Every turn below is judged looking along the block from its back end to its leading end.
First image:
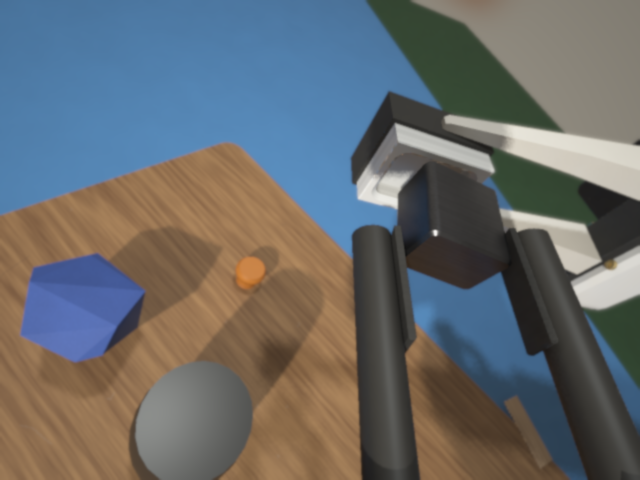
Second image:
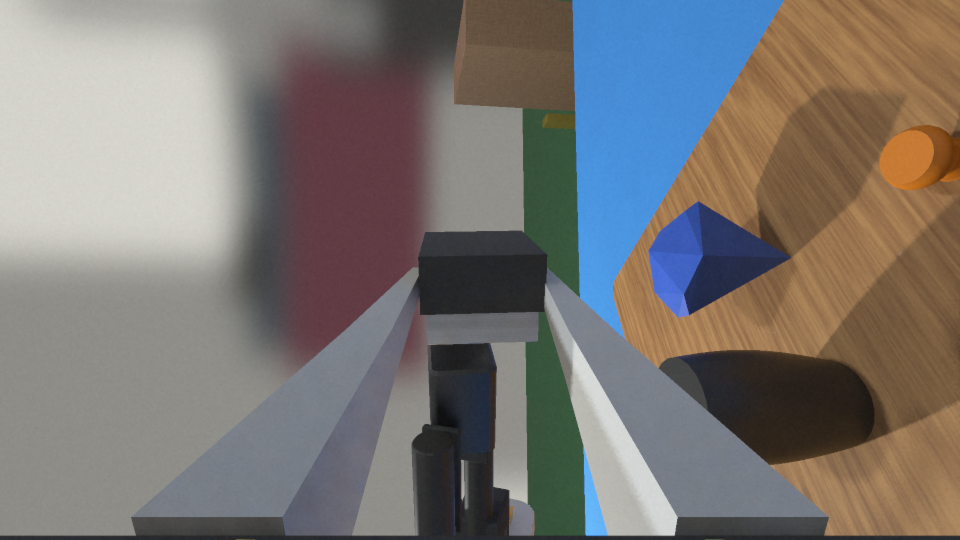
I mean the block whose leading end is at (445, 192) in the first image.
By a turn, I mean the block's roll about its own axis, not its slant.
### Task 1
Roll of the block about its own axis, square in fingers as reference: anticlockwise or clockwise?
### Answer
clockwise

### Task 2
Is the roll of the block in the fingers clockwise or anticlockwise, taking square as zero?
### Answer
clockwise
